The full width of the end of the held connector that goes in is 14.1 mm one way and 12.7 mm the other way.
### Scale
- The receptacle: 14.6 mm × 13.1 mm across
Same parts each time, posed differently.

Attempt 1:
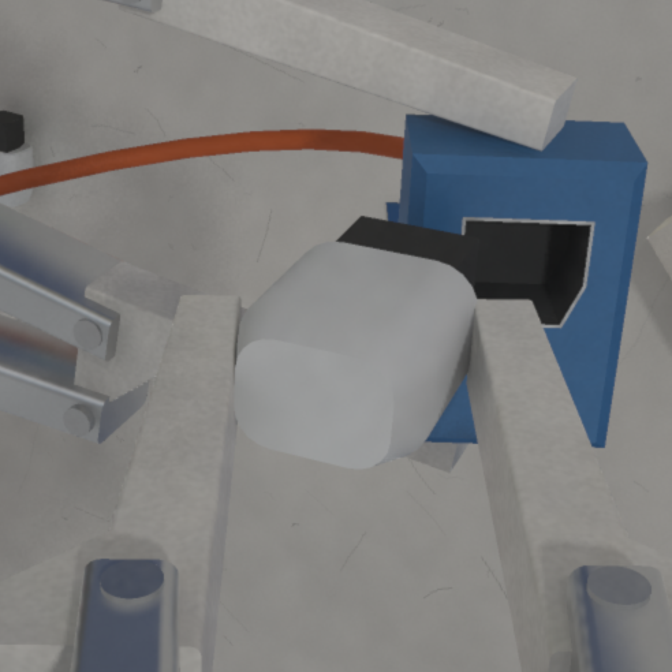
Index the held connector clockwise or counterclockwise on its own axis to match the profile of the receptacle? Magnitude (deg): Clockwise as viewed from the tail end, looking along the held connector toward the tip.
Counterclockwise, 1 degree

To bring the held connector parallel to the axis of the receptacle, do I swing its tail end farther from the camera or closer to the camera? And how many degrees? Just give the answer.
Farther, 7 degrees

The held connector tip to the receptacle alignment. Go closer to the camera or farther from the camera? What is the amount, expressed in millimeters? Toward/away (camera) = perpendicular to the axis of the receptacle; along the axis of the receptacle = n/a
Farther, 4.0 mm
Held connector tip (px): (415, 276)
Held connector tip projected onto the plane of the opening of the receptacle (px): (414, 267)

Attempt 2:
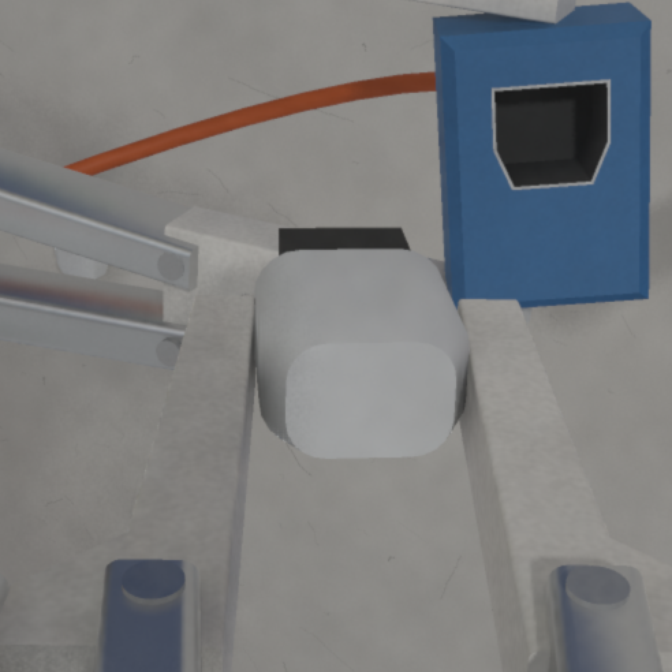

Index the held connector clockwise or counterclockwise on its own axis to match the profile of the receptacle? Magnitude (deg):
Counterclockwise, 5 degrees

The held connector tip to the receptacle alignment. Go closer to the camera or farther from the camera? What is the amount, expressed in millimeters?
Closer, 2.1 mm
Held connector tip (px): (338, 278)
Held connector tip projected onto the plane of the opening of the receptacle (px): (337, 211)

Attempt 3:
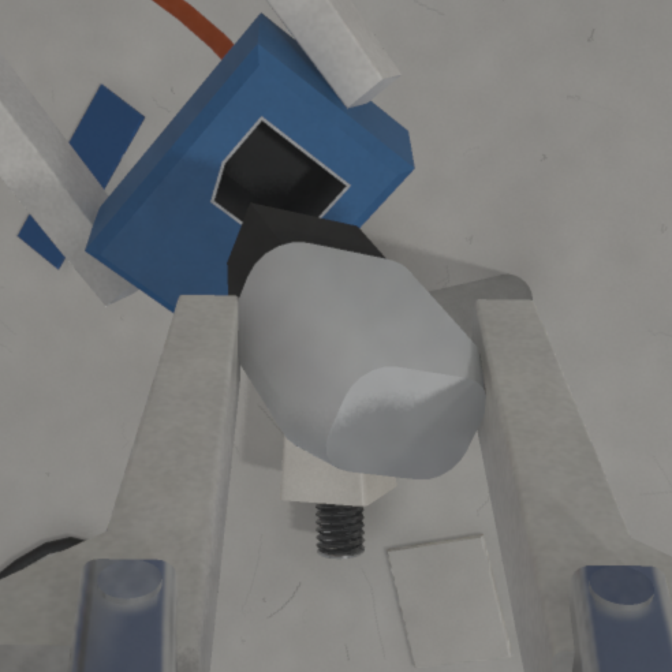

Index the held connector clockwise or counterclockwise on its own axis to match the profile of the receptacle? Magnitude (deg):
Clockwise, 18 degrees

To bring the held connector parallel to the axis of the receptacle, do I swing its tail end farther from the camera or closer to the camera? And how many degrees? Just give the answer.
Closer, 3 degrees

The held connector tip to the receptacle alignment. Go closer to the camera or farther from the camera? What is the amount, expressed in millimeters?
Farther, 3.3 mm
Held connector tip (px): (284, 262)
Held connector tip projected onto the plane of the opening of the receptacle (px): (287, 166)

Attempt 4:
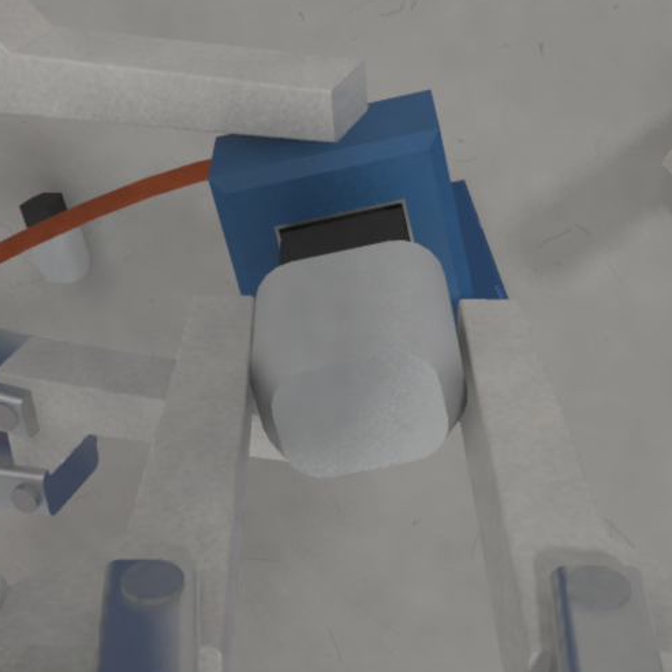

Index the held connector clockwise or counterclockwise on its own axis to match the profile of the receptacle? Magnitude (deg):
0 degrees

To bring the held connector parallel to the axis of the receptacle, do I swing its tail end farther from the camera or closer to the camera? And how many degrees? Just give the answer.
0 degrees

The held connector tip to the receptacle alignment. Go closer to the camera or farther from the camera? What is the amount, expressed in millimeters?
Farther, 0.1 mm
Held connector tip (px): (352, 268)
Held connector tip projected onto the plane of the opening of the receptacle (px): (352, 265)

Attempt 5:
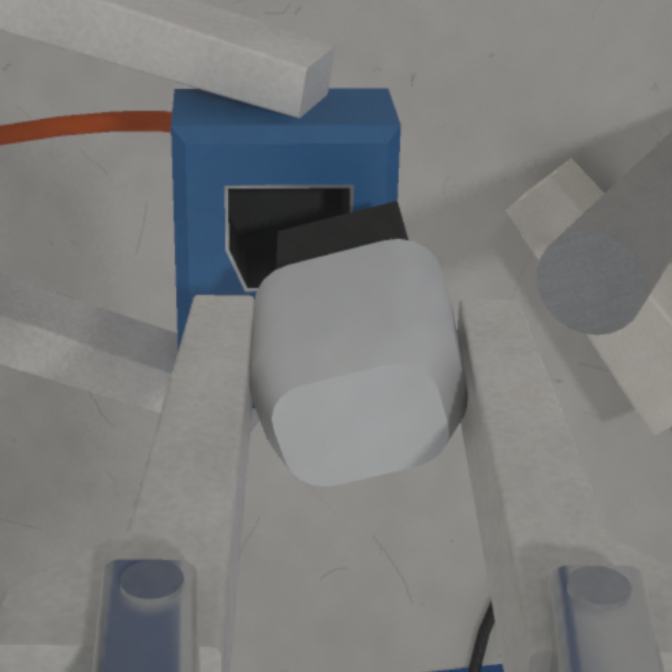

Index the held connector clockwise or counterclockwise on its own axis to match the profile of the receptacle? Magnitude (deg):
Clockwise, 17 degrees

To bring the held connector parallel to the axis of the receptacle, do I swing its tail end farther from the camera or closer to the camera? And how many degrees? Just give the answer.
Closer, 3 degrees
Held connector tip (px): (351, 262)
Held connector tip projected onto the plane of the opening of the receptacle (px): (346, 234)

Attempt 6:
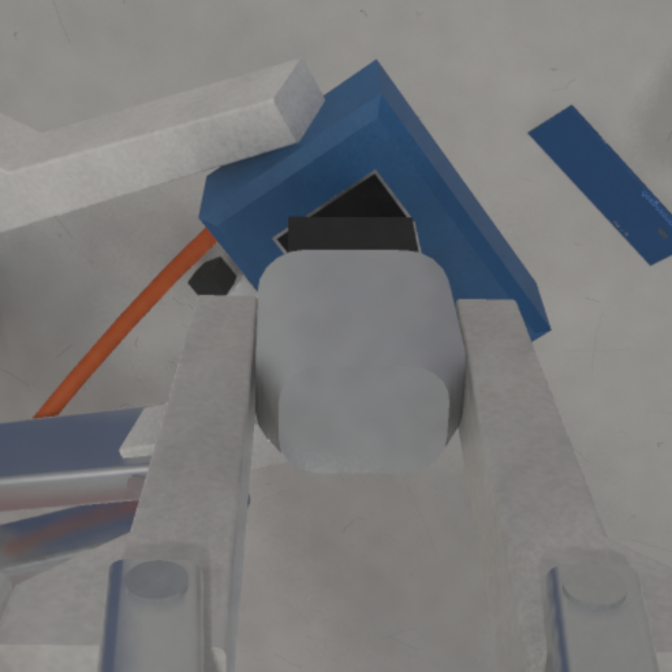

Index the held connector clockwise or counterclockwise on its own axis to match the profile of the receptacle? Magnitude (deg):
Counterclockwise, 37 degrees

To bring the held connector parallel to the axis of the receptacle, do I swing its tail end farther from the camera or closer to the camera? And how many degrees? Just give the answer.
Closer, 1 degree

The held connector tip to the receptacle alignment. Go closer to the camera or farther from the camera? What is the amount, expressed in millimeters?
Farther, 1.5 mm
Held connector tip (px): (348, 266)
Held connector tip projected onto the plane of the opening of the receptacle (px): (347, 236)

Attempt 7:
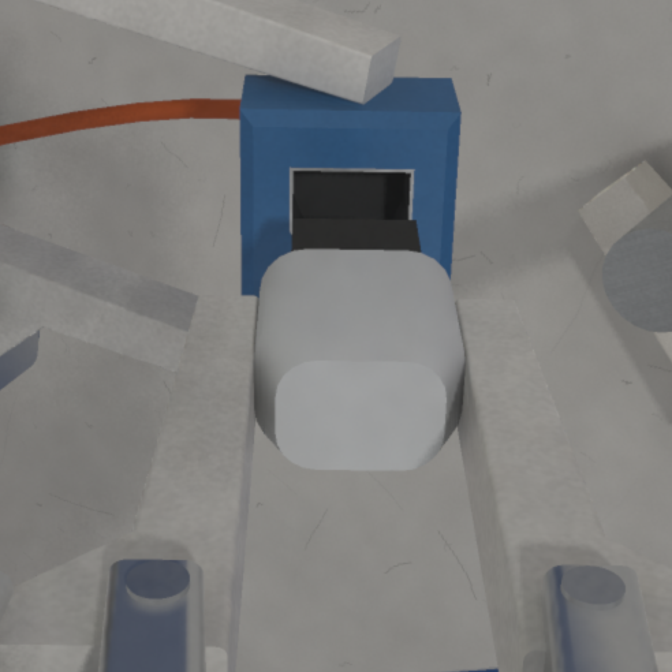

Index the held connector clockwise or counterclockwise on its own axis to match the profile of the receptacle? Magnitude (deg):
0 degrees

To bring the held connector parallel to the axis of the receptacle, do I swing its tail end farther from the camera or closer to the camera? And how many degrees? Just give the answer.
0 degrees

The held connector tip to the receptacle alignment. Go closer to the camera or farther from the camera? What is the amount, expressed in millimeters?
0.0 mm
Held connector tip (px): (352, 268)
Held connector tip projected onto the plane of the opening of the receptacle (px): (350, 220)

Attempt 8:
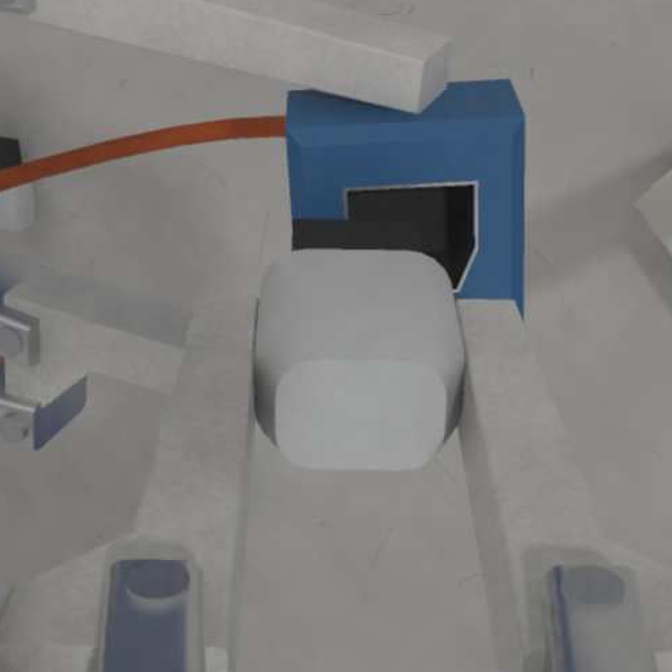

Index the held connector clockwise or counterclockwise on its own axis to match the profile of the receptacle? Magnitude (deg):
Counterclockwise, 4 degrees

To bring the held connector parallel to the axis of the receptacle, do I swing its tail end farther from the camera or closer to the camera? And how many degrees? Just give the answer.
0 degrees

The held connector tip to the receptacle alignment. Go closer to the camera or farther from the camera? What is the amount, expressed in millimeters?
Closer, 2.4 mm
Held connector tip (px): (353, 269)
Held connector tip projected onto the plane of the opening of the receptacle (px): (352, 265)
